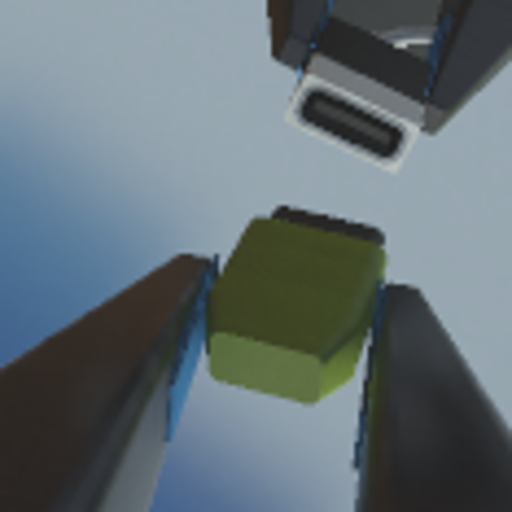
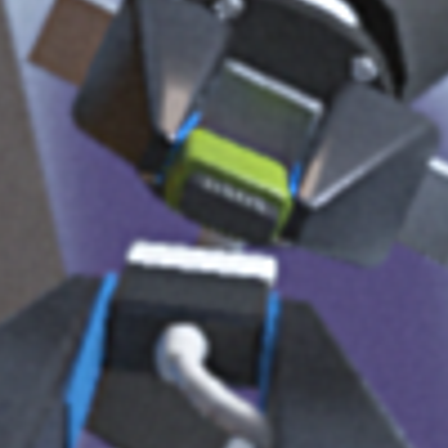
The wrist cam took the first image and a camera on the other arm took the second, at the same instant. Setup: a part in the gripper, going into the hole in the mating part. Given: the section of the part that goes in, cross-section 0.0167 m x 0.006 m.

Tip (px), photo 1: (328, 232)
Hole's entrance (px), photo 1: (351, 124)
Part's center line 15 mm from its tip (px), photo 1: (297, 298)
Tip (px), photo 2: (228, 215)
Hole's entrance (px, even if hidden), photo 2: (200, 285)
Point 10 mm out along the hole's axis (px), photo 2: (207, 264)
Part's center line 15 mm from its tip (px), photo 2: (227, 186)
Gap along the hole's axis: 23.4 mm
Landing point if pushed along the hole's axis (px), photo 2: (216, 259)
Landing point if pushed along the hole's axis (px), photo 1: (351, 148)
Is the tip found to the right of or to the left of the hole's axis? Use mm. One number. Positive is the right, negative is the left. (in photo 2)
1.1
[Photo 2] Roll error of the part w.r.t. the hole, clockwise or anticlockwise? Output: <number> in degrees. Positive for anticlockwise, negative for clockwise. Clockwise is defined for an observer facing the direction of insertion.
19
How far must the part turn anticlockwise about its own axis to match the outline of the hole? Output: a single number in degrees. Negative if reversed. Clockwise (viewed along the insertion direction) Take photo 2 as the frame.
-19
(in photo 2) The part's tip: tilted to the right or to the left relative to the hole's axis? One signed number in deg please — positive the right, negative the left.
6
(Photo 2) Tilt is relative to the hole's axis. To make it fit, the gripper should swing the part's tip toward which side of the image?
Left
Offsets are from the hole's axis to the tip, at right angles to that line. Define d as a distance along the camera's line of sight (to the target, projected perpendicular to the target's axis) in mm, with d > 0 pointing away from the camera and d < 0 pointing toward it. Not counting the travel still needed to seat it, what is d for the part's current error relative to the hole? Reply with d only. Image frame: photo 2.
-4.3
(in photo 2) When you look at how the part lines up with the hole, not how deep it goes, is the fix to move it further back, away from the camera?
Yes
